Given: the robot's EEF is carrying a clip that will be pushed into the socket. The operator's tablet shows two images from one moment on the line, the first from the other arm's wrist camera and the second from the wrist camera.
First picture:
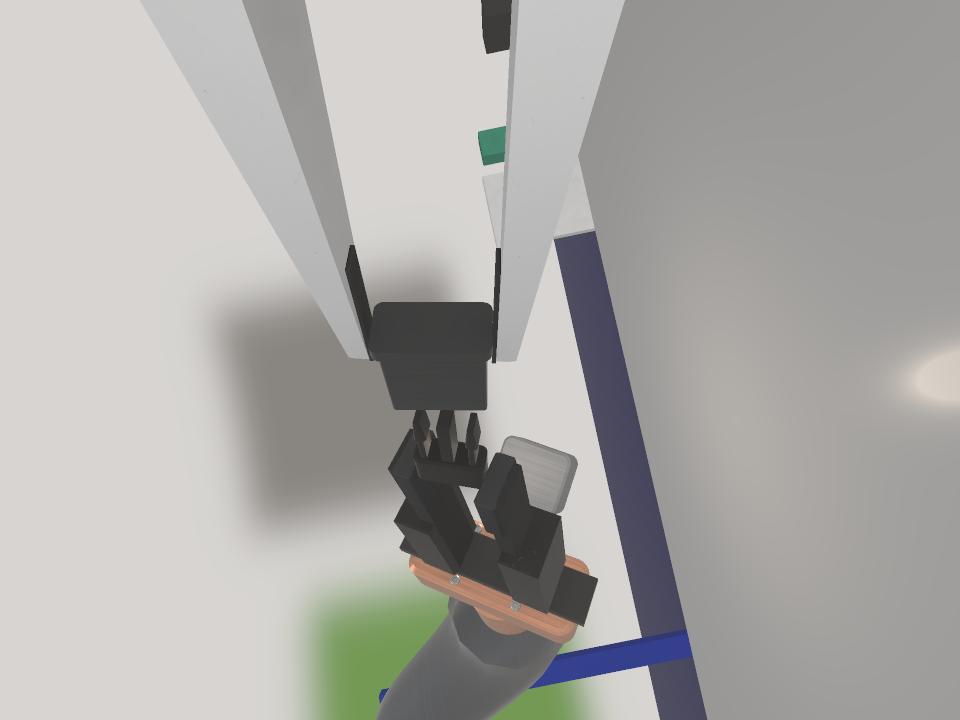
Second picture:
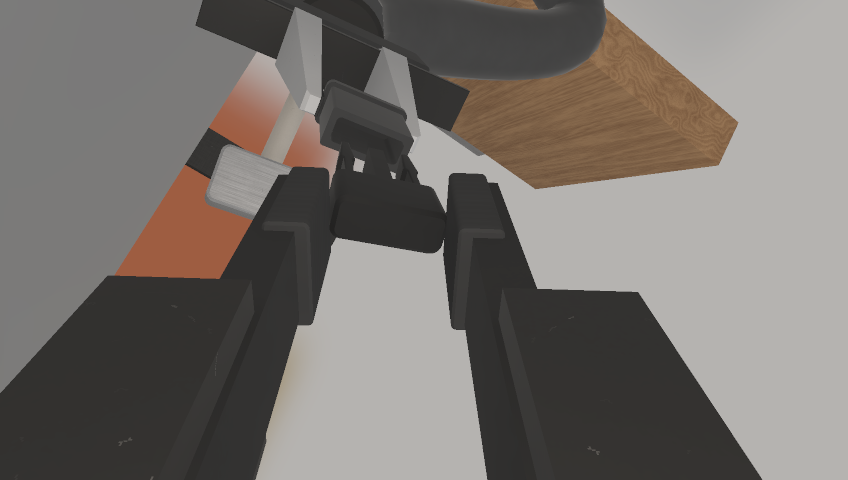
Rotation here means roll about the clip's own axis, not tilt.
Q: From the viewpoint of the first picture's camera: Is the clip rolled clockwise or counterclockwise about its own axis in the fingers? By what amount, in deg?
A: counterclockwise, 12.9 degrees
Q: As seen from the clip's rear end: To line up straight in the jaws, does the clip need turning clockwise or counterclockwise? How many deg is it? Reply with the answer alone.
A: counterclockwise, 12.9 degrees
